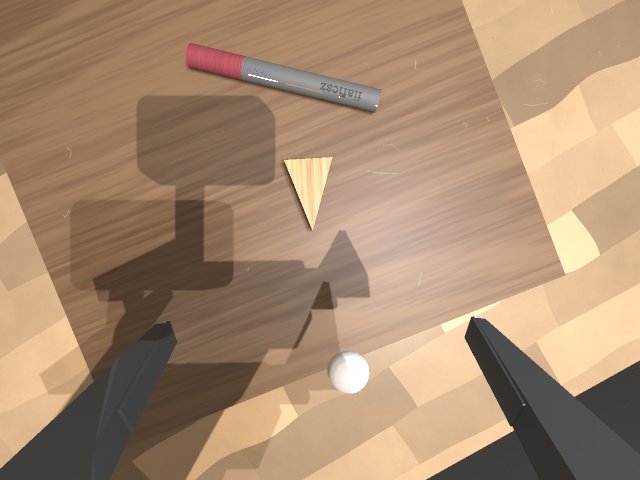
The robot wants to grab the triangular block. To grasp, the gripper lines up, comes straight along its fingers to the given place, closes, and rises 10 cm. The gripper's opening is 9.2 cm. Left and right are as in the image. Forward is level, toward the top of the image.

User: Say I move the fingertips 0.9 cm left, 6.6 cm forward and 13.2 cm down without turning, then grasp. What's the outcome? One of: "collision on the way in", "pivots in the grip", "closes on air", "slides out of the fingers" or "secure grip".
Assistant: secure grip
